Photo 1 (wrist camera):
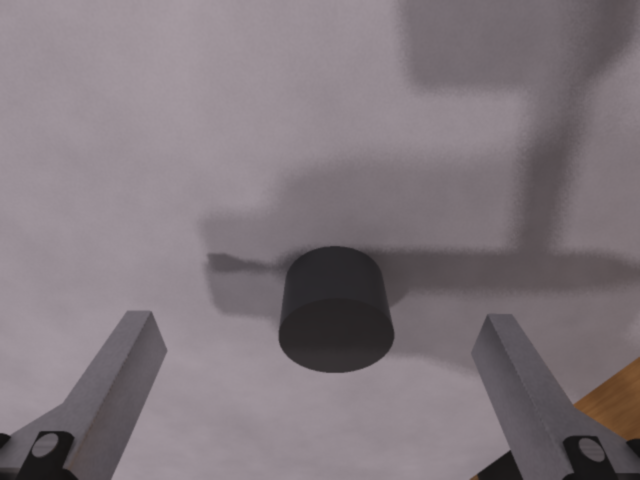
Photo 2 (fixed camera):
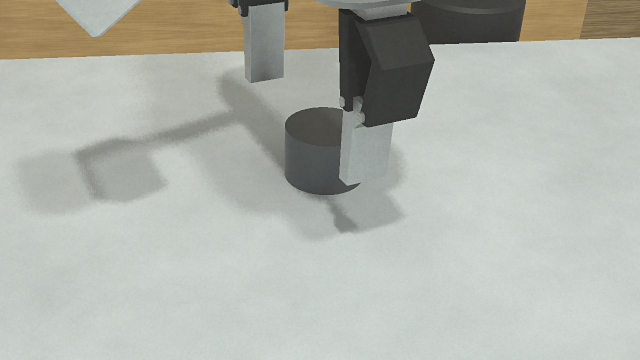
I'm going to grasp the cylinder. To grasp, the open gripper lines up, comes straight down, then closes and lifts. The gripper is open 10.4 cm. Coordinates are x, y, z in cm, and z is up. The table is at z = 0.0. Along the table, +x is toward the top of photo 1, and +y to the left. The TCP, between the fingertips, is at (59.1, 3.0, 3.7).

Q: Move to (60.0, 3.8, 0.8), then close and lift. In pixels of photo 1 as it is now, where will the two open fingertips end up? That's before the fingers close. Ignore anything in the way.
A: (161, 254) and (435, 257)

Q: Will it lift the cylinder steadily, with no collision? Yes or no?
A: No
